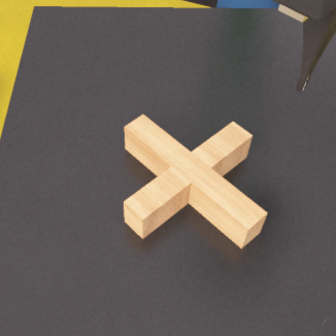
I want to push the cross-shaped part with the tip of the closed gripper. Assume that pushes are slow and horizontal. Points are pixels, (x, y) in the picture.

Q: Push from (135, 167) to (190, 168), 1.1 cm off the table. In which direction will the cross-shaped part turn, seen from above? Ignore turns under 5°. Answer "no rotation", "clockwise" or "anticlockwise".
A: clockwise
